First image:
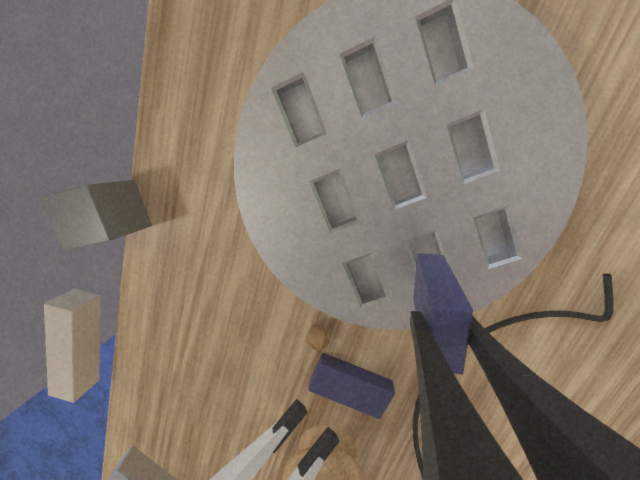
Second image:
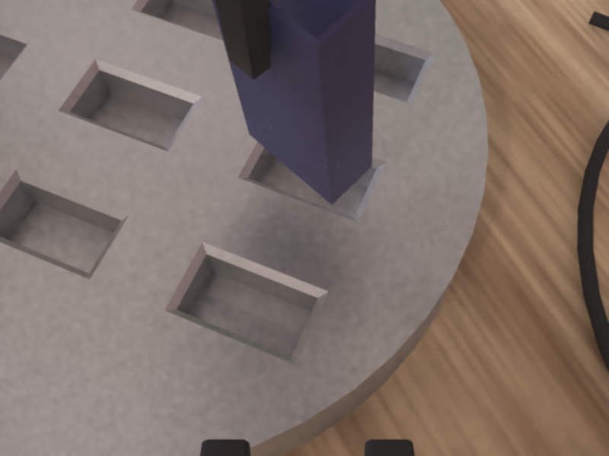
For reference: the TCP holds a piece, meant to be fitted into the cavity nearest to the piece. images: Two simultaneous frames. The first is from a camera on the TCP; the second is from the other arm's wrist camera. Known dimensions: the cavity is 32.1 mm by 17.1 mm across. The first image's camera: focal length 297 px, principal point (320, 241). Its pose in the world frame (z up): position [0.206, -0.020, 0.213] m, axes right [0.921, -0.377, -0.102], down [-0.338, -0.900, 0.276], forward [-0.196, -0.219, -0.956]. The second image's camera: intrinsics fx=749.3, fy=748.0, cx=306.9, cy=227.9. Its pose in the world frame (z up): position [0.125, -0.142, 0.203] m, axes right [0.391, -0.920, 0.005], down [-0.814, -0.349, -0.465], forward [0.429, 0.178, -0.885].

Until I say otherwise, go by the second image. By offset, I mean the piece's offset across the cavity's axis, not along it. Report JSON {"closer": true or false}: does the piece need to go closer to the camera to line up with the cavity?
{"closer": false}

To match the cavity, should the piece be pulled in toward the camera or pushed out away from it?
Pushed out

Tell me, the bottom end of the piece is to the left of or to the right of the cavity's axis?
Left

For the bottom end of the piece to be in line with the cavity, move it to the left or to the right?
Right

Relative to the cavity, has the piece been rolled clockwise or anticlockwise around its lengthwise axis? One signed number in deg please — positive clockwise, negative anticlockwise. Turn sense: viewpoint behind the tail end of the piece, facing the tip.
22

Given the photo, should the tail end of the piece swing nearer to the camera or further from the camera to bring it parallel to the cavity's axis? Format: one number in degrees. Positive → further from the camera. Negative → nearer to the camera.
5

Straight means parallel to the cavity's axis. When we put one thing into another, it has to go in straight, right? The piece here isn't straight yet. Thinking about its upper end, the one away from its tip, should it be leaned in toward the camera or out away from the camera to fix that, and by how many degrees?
Out away from the camera, 5 degrees.
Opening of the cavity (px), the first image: (429, 260)
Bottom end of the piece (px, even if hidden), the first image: (427, 277)
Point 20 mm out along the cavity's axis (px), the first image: (438, 272)
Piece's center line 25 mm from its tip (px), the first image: (433, 296)
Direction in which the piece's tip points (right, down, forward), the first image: [0.21, -0.28, 0.94]
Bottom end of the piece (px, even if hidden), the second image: (309, 152)
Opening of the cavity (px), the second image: (312, 169)
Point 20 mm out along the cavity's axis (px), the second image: (313, 127)
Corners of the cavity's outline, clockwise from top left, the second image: (272, 127), (377, 164), (354, 214), (247, 174)
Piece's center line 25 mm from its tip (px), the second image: (302, 98)
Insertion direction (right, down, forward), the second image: [0.00, 0.46, 0.89]
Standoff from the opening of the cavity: 18.3 mm
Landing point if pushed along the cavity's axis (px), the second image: (309, 188)
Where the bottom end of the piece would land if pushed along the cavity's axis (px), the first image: (420, 266)
